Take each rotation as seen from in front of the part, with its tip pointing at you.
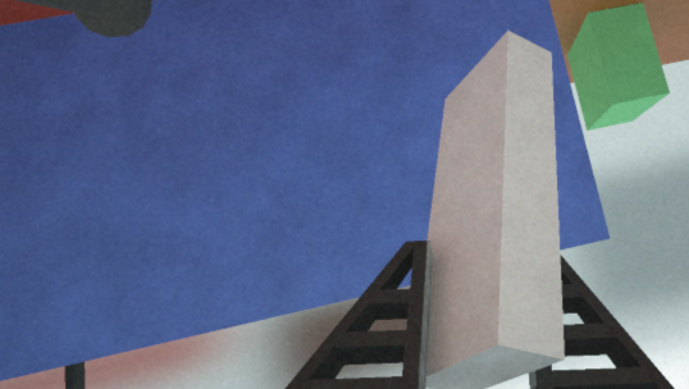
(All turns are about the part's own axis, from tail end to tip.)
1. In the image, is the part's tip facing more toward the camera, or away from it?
away
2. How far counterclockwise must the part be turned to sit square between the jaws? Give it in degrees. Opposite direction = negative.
-32
